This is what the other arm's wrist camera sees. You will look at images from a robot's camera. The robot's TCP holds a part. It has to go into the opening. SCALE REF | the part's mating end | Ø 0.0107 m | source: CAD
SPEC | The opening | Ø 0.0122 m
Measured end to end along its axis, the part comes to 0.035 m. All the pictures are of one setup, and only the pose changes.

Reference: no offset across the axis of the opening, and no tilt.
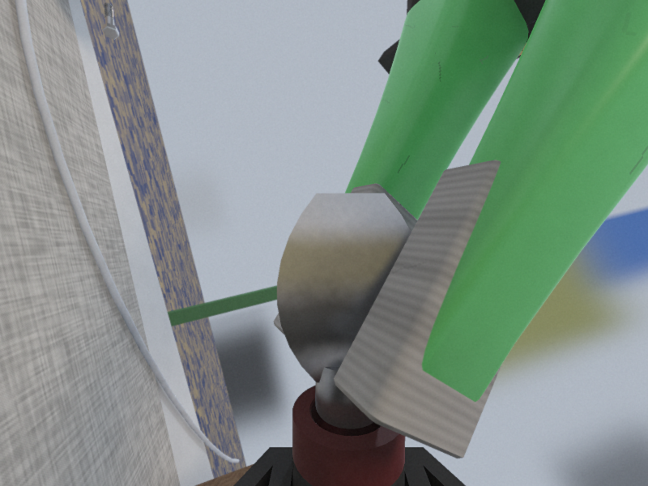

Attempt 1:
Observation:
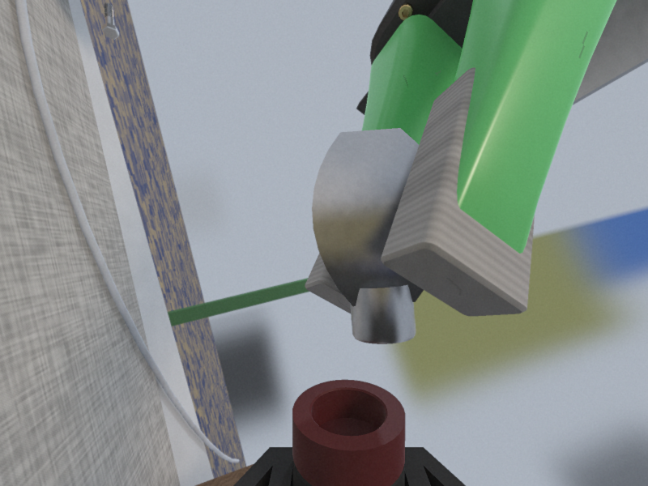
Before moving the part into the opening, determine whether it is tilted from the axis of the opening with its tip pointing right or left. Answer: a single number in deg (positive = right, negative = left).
5
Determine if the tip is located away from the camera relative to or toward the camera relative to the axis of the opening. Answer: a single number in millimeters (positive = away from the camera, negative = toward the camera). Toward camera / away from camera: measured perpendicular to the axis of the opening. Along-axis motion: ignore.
3.7
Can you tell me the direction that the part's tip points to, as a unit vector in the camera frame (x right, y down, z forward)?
[0.07, 1.00, -0.04]
